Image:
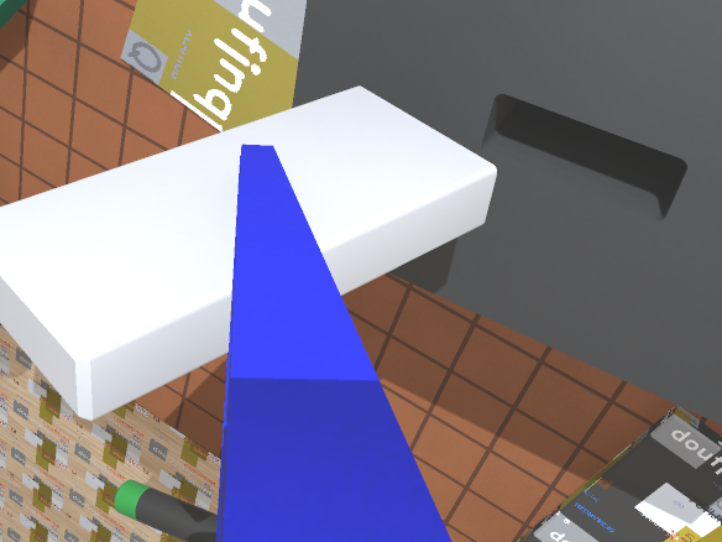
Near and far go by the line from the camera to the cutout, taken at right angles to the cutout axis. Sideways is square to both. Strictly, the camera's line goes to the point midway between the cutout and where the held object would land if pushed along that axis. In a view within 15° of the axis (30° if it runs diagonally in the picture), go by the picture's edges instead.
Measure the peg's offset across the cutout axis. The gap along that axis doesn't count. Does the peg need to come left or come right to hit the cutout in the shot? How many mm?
Right, 20.3 mm
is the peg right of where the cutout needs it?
no
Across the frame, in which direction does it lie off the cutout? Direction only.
left
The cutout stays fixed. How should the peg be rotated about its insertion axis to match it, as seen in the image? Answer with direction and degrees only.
clockwise 3 degrees
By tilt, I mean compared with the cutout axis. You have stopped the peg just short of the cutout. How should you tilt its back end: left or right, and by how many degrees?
Right, 19°
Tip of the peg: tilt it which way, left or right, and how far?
19° to the left
